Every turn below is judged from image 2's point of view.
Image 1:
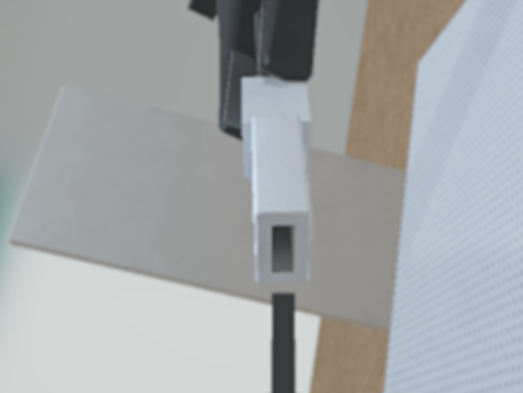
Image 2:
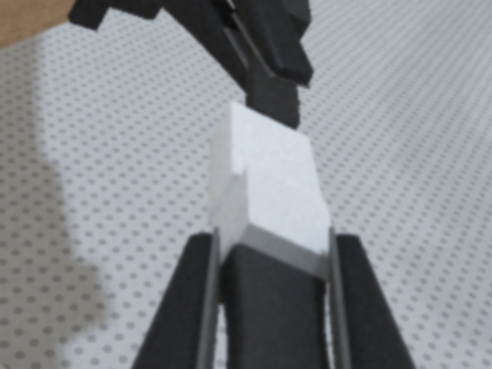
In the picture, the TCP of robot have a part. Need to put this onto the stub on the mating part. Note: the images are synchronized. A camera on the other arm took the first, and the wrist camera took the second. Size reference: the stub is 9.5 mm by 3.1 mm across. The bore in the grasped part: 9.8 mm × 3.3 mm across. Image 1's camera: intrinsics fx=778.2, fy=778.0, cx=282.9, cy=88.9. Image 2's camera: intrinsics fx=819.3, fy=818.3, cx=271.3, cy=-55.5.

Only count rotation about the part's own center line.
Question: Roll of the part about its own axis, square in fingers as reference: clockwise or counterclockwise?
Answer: Clockwise

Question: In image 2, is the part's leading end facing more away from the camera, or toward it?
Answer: Away

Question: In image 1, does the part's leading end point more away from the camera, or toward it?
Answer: Toward
